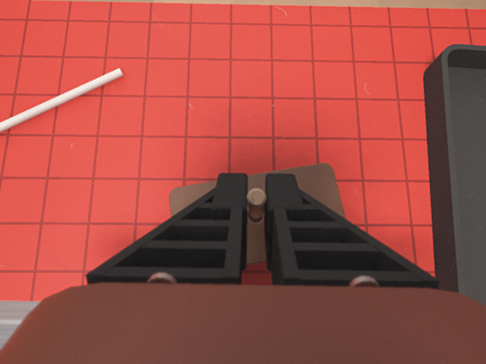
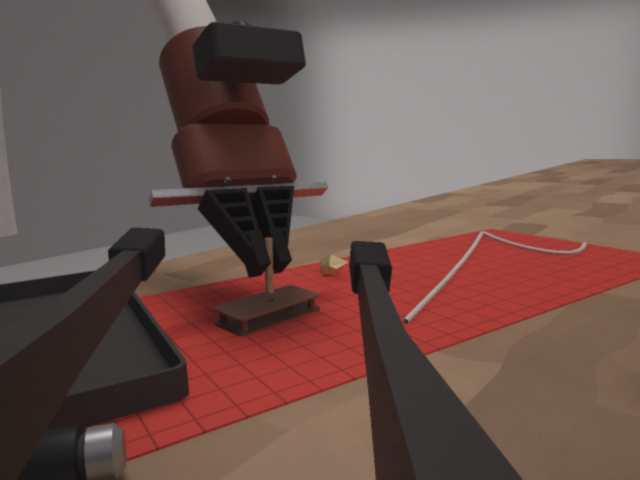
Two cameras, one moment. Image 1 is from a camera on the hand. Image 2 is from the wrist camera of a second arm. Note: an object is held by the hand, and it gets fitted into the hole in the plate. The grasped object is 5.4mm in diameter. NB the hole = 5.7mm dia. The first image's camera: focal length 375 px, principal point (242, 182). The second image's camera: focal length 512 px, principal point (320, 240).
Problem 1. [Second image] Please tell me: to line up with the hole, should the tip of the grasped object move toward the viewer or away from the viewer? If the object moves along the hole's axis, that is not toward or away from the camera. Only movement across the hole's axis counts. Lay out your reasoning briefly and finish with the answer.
Tip at (269, 292), hole at (269, 300)
Gap along the axis ≈ 5.1 mm
Pushed straight in, it lands at (270, 300)
Its miss has a component of 0.3 px toward the viewer
Scale that way ≈ 0.47 px/mm
Offset = 0.3 / 0.47 = 0.6 mm
=> away
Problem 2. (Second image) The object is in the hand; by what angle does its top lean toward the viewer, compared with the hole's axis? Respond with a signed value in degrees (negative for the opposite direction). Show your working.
If it were straight, the object would be seen about 73° from end-on
It's seen about 78° from end-on
Its top leans 78 - 73 = 5° away from the viewer, so its tip points toward the viewer
=> -5
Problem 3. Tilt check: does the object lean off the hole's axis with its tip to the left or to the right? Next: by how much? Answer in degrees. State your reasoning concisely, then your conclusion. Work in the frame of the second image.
Tip at (269, 292)
30 mm back along its center line: (268, 247)
If it were straight, that would be at (267, 248)
The difference has a component of 1.5 px to the right
At about 1.55 px/mm, that's 1.5 / 1.55 = 1.0 mm
Its top leans asin(1.0 / 30) = 2° that way, so its tip points to the left
=> 2° left
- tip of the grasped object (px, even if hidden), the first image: (256, 211)
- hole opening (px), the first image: (255, 215)
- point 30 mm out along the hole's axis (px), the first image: (261, 200)
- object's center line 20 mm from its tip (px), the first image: (256, 204)
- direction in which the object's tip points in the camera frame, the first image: [0.04, 0.18, 0.98]
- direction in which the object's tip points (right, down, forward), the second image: [0.02, 0.99, 0.12]
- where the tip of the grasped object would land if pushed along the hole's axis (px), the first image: (256, 213)
